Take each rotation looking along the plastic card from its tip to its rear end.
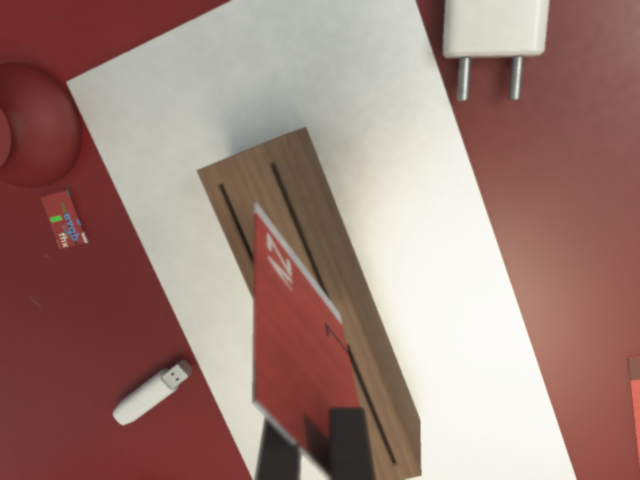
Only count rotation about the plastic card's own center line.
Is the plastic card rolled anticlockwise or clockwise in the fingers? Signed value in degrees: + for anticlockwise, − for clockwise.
-31
